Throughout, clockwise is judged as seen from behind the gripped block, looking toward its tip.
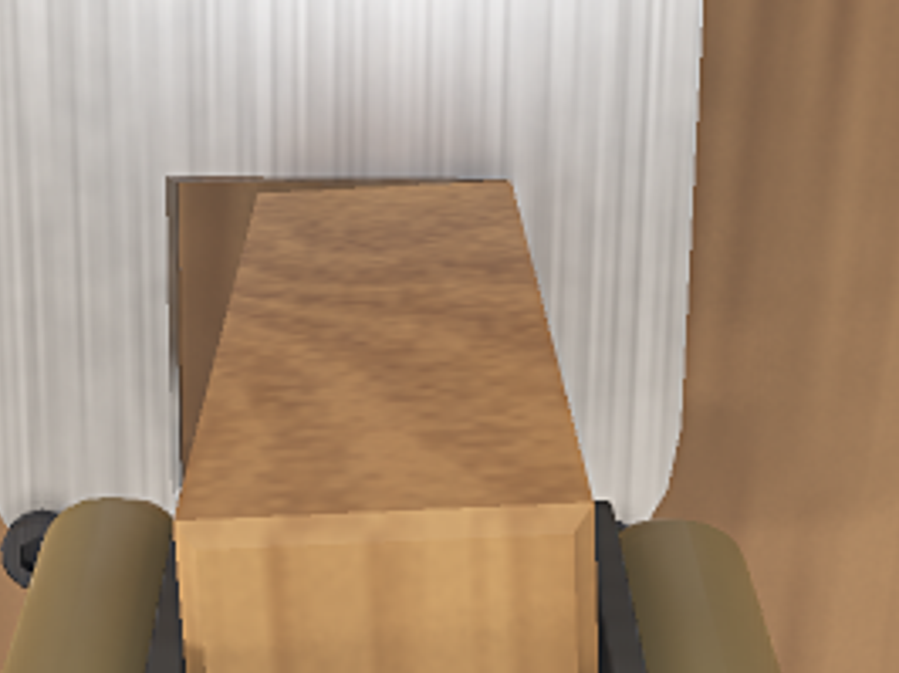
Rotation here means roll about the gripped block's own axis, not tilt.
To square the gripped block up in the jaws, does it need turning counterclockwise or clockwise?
clockwise
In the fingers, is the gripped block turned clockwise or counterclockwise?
counterclockwise
